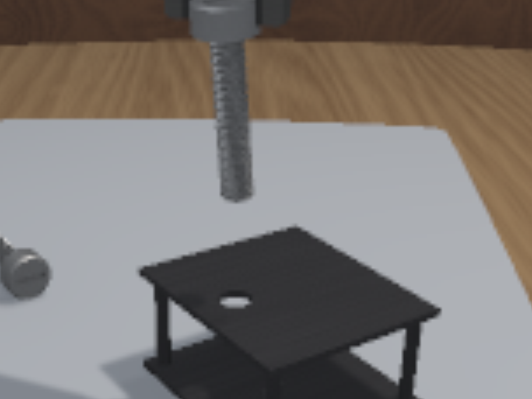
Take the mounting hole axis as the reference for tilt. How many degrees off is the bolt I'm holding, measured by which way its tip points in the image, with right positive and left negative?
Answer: 4°

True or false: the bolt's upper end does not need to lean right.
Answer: false

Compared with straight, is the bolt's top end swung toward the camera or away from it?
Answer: The top end is swung toward the camera.
